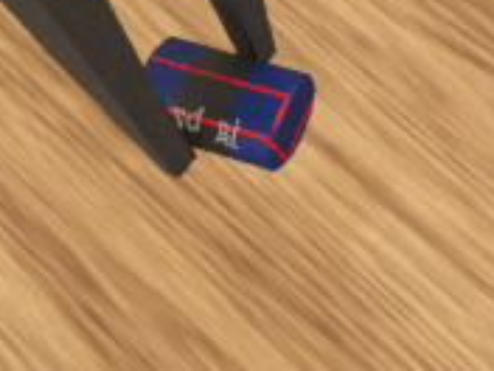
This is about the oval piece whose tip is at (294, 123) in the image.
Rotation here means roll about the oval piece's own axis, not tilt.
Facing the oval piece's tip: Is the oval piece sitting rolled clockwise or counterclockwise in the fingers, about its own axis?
Counterclockwise
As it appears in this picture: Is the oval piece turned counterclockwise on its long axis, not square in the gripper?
Yes
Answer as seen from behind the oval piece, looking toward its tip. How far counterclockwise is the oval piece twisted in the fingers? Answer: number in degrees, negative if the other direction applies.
-9
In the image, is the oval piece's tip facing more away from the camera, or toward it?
Toward
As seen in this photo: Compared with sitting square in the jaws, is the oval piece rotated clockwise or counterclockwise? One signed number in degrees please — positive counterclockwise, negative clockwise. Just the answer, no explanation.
+9
